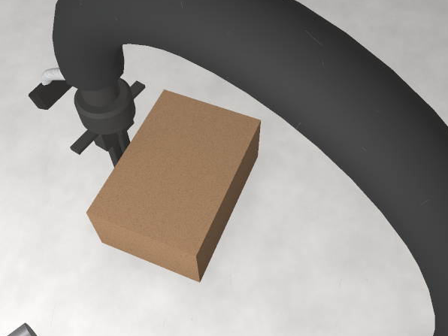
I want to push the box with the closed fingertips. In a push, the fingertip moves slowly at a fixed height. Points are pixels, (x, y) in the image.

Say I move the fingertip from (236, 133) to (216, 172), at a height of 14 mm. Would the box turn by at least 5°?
Yes.
